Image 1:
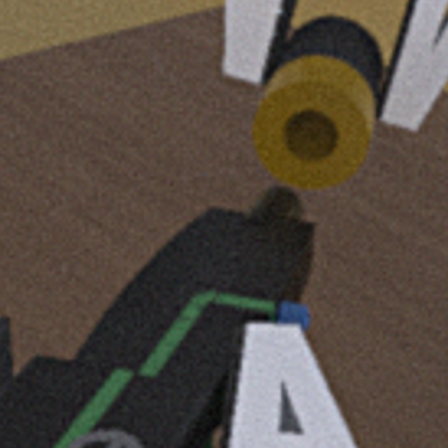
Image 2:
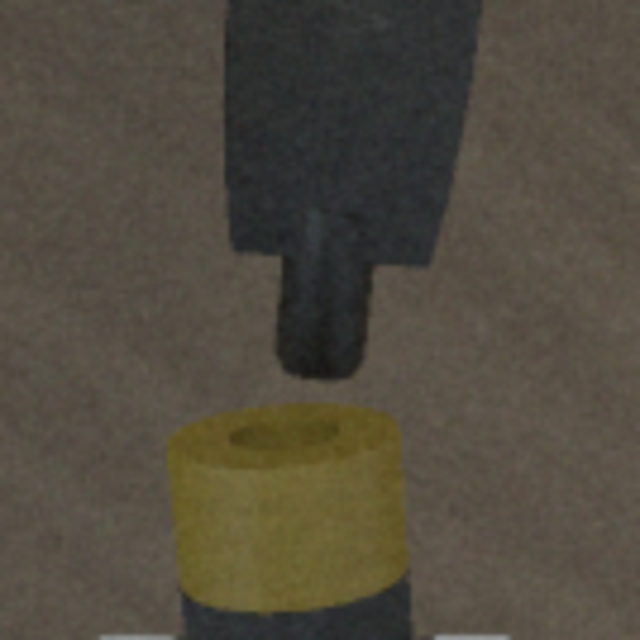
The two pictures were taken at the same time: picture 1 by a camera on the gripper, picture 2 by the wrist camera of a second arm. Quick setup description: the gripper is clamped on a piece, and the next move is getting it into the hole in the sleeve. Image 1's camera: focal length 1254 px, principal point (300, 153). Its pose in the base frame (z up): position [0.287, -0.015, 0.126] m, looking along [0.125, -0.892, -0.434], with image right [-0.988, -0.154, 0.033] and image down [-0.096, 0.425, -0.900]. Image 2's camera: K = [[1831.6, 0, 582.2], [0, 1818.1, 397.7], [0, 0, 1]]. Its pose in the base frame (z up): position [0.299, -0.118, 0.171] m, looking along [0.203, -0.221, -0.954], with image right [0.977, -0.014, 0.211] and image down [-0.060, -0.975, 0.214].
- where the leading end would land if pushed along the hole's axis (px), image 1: (284, 198)
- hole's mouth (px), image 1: (310, 136)
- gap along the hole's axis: 1.5 mm
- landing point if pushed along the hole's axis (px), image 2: (319, 395)
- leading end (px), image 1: (283, 203)
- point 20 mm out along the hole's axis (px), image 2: (256, 92)
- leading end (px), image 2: (317, 372)
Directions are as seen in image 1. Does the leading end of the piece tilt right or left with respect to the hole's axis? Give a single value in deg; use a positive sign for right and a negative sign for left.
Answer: 9
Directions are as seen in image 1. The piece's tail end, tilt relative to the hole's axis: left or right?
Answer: left
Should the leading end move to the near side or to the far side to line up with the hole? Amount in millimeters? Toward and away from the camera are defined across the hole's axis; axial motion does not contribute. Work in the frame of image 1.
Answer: 8.5 mm to the near side
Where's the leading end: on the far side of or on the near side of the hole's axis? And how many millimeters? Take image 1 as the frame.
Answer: 8.5 mm to the far side
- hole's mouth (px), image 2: (283, 433)
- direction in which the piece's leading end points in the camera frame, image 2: [-0.13, 0.97, 0.23]
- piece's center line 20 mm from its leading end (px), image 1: (224, 283)
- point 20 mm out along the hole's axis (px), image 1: (287, 212)
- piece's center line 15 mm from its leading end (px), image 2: (340, 135)
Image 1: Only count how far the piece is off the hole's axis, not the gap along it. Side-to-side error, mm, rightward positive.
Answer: -0.7 mm
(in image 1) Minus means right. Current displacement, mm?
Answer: 0.7 mm
